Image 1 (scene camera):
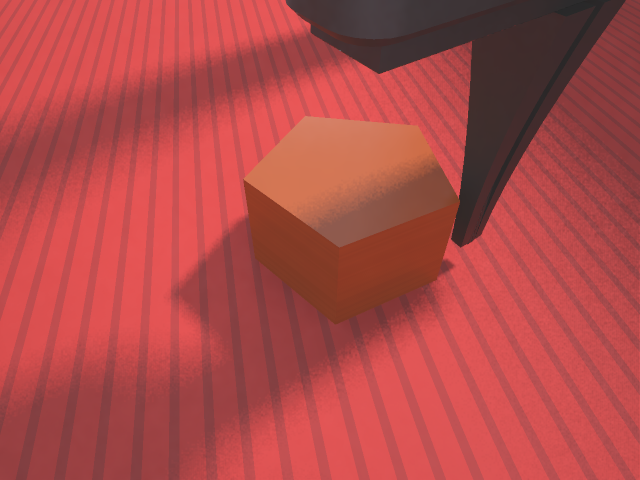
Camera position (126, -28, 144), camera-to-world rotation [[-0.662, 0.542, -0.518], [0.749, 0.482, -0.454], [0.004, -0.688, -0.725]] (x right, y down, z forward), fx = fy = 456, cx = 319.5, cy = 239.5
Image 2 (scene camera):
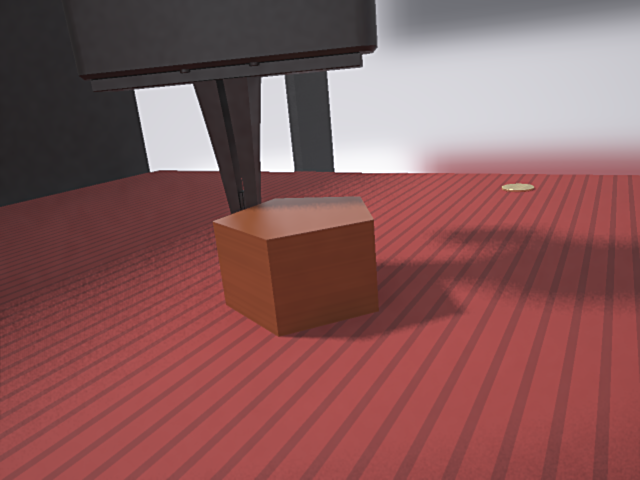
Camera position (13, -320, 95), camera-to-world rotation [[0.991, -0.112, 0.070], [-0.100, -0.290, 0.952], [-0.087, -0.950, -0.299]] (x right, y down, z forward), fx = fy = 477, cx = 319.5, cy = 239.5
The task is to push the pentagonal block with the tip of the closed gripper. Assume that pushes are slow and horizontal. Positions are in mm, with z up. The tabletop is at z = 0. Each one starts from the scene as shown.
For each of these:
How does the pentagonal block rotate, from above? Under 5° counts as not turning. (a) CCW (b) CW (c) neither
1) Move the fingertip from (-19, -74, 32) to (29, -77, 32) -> b
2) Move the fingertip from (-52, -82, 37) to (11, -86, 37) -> b
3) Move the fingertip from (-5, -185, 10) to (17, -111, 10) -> b
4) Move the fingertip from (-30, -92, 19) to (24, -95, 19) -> b
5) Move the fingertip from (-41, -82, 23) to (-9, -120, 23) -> a
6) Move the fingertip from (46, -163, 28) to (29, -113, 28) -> a
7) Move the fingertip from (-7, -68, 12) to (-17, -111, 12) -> a
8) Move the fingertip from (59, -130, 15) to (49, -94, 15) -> a
